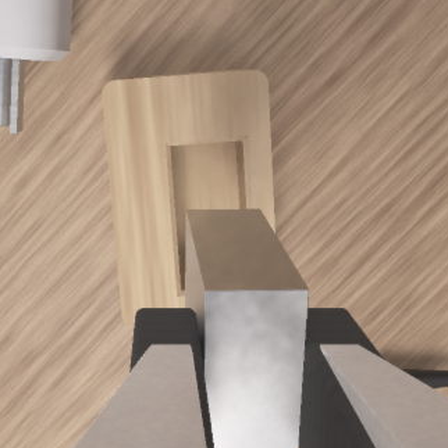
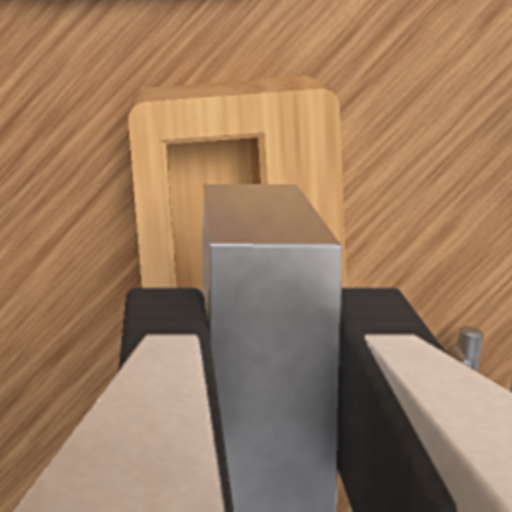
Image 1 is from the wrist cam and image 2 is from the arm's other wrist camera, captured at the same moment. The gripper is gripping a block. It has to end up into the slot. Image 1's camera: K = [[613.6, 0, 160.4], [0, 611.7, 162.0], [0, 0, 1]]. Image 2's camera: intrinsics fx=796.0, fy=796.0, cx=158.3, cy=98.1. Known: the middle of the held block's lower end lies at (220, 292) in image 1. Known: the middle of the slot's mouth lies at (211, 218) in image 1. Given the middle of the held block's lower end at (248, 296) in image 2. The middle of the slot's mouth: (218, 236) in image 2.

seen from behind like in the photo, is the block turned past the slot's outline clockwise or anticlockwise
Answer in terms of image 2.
clockwise
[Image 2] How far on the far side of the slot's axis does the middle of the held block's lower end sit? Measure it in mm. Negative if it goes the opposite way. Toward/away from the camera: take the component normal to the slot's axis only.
-3.7
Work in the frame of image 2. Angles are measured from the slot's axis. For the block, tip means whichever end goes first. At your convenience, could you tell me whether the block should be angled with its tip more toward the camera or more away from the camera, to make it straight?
Toward
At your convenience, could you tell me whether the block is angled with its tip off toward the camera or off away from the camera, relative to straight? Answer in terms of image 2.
Away
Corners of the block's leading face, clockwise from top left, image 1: (186, 209), (260, 208), (253, 370), (184, 371)
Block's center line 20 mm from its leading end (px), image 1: (237, 351)
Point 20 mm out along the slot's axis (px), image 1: (219, 242)
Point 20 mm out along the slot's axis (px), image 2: (227, 275)
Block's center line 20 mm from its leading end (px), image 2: (261, 352)
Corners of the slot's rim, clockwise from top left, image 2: (165, 145), (259, 138), (269, 323), (179, 329)
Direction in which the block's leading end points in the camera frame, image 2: [0.03, -0.08, 1.00]
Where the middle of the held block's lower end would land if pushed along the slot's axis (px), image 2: (226, 215)
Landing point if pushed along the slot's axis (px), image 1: (205, 234)
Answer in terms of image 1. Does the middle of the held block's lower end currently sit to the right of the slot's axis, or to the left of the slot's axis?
Left
